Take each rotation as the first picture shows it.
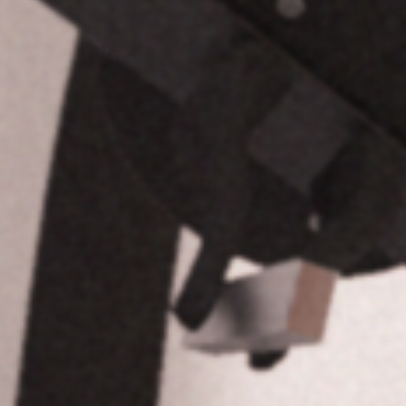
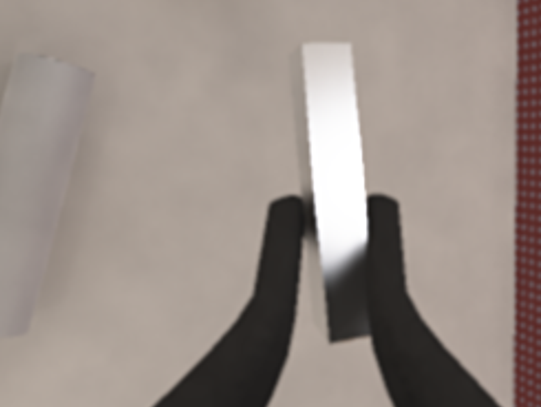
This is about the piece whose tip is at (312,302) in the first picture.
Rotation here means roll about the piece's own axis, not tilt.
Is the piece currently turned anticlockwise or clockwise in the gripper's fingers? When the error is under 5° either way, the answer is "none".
Anticlockwise

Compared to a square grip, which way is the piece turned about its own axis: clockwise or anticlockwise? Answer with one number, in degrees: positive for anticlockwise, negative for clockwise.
17
